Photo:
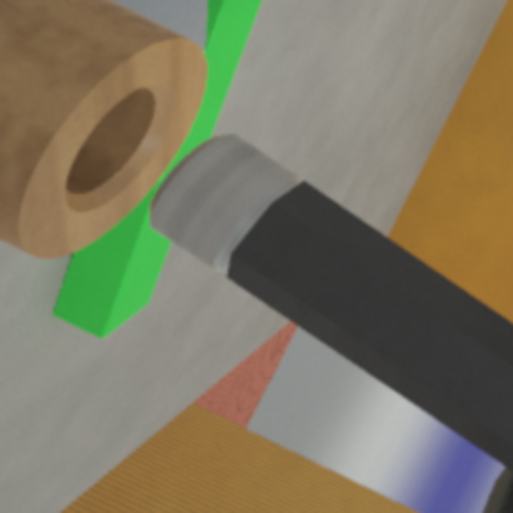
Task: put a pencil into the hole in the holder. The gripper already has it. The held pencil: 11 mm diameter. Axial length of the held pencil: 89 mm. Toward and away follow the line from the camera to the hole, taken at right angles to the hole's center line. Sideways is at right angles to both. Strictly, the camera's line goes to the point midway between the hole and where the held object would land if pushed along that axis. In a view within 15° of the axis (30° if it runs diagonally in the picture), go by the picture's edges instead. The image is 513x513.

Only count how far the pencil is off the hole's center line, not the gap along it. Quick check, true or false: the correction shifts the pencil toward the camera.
False
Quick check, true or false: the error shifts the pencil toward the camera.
True
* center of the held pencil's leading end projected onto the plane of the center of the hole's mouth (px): (110, 136)
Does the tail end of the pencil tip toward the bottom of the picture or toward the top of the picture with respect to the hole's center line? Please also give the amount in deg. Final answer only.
down, 7°
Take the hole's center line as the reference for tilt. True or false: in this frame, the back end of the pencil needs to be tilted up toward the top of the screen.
True
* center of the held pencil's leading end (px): (188, 174)
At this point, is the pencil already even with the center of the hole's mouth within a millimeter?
no
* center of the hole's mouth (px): (123, 146)
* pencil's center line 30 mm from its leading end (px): (448, 352)
